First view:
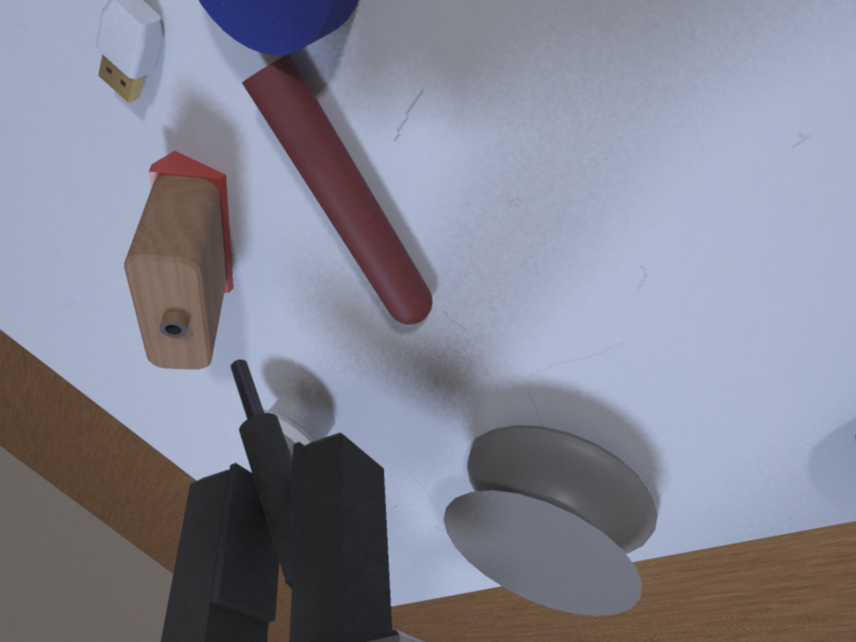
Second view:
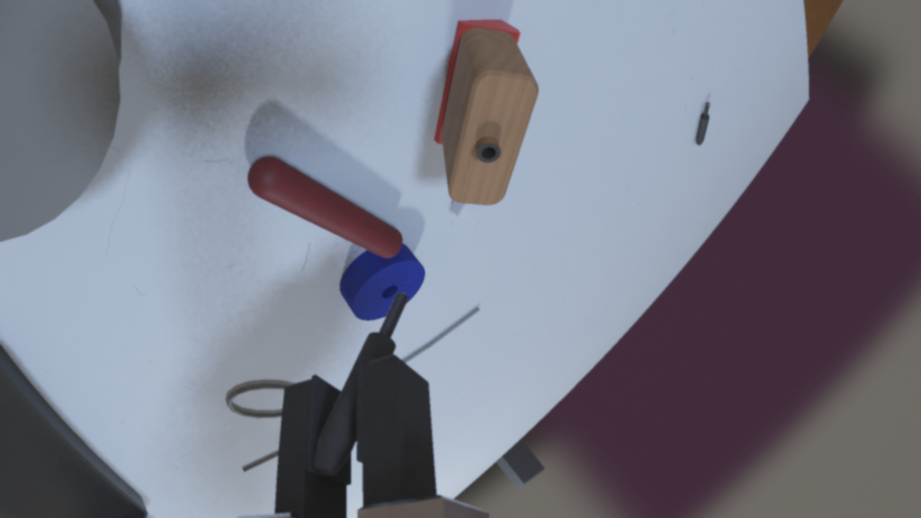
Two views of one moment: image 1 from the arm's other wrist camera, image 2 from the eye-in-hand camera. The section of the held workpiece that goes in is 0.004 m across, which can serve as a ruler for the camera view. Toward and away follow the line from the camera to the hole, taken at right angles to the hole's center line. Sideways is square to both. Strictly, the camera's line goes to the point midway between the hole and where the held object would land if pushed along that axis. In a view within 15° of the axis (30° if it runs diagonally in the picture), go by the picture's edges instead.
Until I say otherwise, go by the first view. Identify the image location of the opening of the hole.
(173,329)
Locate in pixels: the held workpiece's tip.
(238,363)
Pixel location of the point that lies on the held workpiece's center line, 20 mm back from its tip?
(261,432)
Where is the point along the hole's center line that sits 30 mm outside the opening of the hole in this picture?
(152,412)
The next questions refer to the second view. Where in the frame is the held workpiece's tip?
(402,295)
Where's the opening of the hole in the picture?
(488,153)
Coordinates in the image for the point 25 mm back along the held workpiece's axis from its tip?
(372,361)
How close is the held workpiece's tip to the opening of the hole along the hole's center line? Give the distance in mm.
34.9 mm
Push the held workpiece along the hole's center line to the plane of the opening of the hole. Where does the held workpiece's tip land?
(401,216)
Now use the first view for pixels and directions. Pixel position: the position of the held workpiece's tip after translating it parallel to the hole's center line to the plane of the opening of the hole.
(253,263)
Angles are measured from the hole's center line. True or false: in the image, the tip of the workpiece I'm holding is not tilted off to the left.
False
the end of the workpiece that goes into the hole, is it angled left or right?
left
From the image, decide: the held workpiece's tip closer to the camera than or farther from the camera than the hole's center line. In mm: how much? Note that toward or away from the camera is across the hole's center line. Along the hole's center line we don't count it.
34.9 mm closer
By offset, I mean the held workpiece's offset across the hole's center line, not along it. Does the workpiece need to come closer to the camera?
No.
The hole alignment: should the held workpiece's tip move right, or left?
Left
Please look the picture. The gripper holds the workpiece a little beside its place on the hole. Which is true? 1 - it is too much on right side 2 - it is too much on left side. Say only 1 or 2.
1
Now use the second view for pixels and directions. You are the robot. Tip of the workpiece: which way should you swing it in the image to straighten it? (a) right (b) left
b
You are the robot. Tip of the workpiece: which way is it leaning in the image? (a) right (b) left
a
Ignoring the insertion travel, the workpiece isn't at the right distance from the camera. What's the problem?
It's too far from the camera.
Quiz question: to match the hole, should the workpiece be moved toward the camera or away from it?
Toward it
